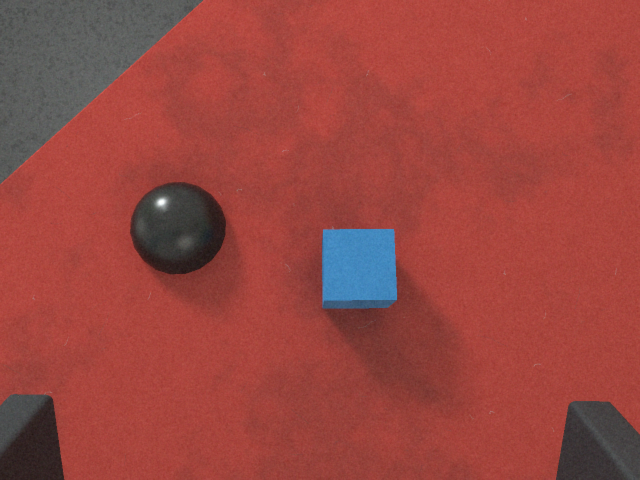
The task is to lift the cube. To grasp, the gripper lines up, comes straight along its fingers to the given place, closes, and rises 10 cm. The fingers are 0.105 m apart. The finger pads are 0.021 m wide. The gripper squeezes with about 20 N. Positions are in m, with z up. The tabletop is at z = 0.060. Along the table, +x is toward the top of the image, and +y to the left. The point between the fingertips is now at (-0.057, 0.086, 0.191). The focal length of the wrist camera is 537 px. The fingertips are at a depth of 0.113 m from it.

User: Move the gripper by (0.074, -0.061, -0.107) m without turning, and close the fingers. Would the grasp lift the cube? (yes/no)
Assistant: no

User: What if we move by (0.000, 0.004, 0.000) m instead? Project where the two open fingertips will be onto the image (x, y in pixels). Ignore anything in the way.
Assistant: (41, 443) and (540, 449)
